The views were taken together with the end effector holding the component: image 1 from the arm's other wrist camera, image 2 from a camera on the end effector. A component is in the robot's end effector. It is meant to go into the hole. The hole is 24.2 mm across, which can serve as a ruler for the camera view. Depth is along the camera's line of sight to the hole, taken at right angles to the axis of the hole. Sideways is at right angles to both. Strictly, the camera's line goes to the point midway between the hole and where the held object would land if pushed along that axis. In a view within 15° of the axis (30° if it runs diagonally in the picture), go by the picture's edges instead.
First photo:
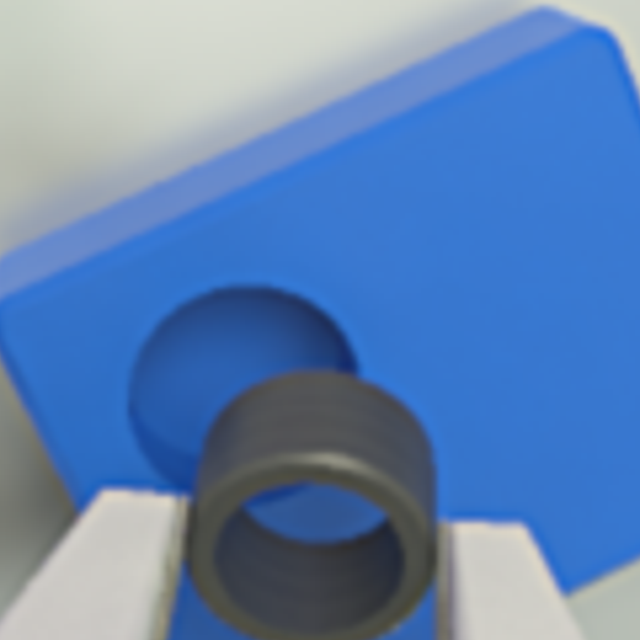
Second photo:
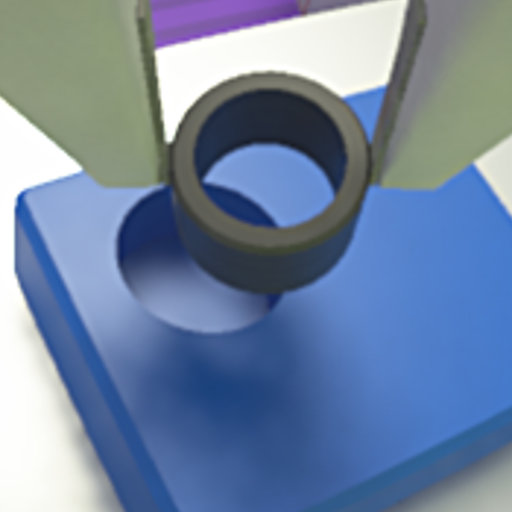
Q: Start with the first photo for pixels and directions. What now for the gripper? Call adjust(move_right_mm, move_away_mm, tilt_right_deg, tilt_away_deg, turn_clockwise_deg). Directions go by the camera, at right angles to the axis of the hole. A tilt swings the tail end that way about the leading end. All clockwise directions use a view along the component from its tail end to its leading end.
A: adjust(-3.8, -4.2, 16, -8, 0)
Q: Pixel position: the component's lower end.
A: (317, 470)
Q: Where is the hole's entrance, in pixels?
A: (245, 397)
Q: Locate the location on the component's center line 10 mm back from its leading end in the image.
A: (312, 532)
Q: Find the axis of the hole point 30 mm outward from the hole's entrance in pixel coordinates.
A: (288, 510)
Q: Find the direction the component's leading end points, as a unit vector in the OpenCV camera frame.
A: [0.08, -0.35, 0.93]
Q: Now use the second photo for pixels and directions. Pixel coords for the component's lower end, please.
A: (266, 207)
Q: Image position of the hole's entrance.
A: (204, 253)
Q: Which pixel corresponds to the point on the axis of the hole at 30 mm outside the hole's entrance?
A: (250, 103)
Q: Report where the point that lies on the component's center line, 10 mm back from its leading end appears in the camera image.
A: (269, 172)
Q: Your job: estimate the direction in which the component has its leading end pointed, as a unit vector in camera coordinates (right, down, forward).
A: [0.00, 0.31, 0.95]
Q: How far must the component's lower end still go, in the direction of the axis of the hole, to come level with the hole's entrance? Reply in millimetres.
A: 14.6 mm
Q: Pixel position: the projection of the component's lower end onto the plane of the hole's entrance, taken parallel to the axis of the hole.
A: (242, 271)
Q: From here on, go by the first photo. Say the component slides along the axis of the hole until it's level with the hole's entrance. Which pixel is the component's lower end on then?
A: (294, 419)
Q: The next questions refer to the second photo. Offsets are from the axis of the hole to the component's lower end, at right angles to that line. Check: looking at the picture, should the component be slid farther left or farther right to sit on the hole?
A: Farther left
